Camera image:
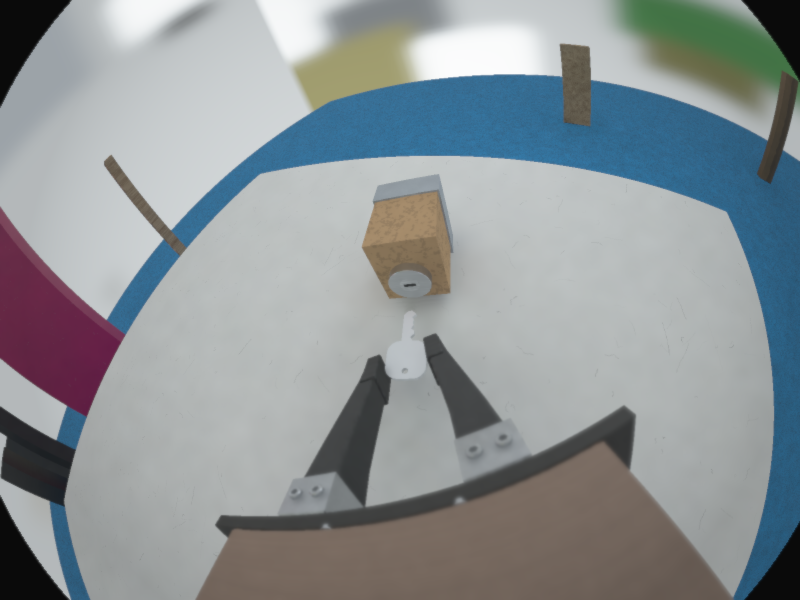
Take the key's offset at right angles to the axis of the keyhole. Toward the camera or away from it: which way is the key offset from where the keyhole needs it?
Away
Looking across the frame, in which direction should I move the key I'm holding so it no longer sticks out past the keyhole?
To the left.
